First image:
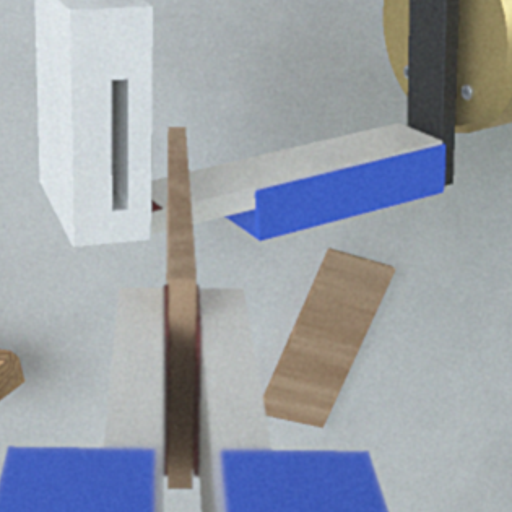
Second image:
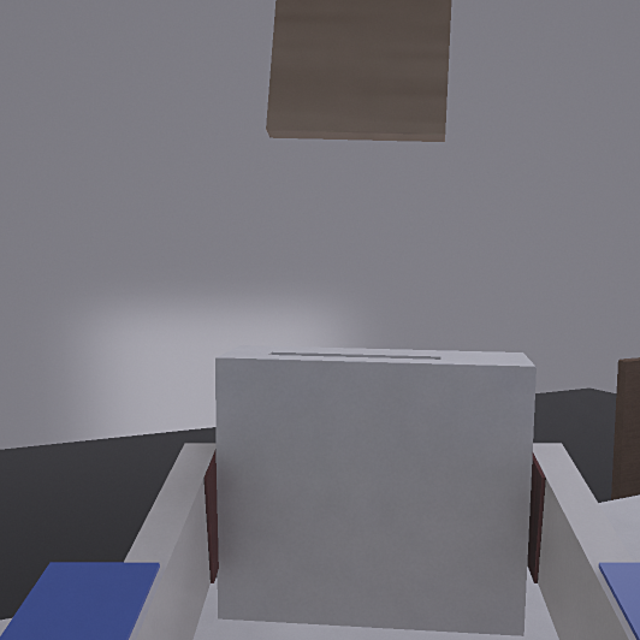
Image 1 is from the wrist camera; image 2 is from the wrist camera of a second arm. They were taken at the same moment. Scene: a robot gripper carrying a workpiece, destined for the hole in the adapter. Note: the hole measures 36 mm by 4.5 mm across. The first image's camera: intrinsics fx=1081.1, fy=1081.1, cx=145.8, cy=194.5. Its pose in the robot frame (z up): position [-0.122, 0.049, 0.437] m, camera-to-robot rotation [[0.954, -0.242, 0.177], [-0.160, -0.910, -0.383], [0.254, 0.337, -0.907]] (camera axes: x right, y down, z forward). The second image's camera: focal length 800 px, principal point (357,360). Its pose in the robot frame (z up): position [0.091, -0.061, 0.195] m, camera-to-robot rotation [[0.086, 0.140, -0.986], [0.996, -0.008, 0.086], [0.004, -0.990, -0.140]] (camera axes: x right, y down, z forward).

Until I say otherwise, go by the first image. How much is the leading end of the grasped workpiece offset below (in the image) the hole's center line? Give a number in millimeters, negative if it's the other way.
0.2
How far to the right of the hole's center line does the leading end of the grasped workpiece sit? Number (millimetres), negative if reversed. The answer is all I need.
2.5
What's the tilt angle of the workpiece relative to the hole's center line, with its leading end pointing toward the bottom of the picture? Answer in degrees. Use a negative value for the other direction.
1
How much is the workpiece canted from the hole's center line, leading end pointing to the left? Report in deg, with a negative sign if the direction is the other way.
-15
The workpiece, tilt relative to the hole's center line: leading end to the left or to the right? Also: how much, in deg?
right, 15 degrees
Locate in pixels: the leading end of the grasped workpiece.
(175,202)
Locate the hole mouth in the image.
(120,146)
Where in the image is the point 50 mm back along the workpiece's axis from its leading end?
(178,290)
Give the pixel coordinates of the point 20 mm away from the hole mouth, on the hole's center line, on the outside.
(138,169)
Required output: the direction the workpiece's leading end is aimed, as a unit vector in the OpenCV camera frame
[0.02, -0.32, 0.95]
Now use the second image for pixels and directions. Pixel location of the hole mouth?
(354,355)
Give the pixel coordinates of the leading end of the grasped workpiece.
(355,136)
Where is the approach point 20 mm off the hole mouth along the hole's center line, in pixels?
(356,259)
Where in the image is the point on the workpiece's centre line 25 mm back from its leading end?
(362,18)
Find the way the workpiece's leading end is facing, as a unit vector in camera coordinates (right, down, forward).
[-0.06, 0.99, -0.13]
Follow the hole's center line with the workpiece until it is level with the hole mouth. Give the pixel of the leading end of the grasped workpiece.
(352,357)
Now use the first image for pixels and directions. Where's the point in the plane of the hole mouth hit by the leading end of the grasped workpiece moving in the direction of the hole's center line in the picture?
(129,146)
